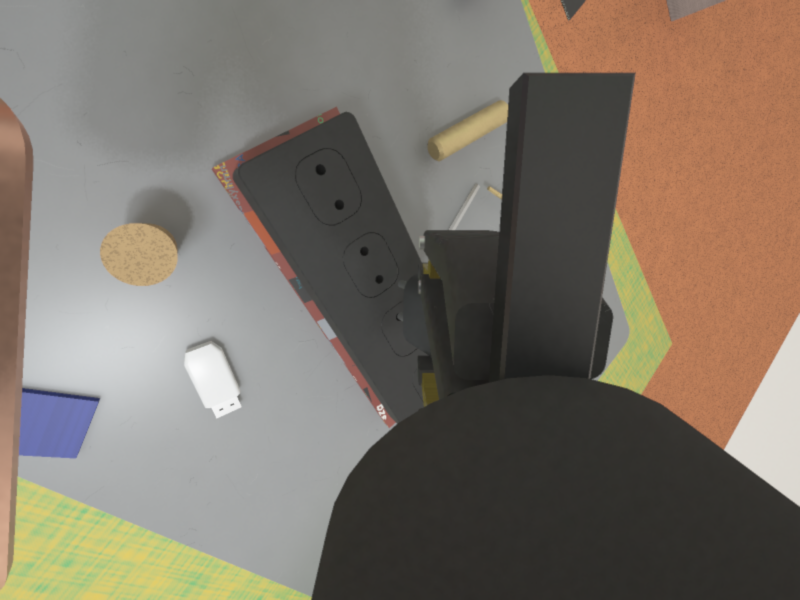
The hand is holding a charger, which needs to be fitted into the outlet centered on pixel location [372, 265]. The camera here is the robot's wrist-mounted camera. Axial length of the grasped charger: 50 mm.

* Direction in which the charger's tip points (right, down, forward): [-0.52, -0.24, 0.82]
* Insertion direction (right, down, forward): [-0.49, -0.22, 0.84]
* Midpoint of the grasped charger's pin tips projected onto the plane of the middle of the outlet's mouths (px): [390, 295]
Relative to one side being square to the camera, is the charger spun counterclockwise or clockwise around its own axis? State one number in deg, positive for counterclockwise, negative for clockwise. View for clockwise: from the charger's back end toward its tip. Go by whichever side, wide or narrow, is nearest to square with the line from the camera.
28.8
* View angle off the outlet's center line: 26.5 degrees
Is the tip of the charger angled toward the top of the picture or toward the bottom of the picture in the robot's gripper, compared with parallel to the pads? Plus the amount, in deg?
1.7 degrees up
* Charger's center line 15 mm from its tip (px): [415, 306]
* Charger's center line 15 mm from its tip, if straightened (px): [414, 305]
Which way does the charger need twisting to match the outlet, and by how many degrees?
Counterclockwise, 28.4°
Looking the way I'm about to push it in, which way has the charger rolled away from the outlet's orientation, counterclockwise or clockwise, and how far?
Clockwise, 28.4°.
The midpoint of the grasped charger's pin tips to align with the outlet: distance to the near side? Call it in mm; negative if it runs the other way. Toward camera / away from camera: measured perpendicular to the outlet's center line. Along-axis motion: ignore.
19
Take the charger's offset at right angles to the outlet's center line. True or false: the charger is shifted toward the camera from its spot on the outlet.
False
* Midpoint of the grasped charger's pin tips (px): [400, 299]
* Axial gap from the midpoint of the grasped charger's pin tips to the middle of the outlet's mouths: 12 mm
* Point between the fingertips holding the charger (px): [439, 318]
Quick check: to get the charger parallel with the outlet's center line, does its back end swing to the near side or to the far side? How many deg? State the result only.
2.1 degrees to the near side
